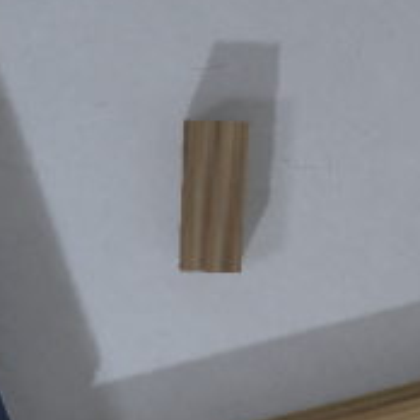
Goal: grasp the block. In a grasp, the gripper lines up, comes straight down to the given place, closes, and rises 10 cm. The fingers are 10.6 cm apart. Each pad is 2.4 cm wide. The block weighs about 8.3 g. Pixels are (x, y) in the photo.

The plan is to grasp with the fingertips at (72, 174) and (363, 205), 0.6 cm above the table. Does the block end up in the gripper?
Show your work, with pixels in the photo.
Way in: clear.
The fingers overlap it by 0.6 cm from their tips.
Width at the pads: 2.2 cm
Once gripped, the pads press on it head-on.
Weight: about 8.3 g
Center of mass: (212, 198), 0.3 cm horizontally from the middle of where it's gripped
The pads can hold that.
Answer: Yes.
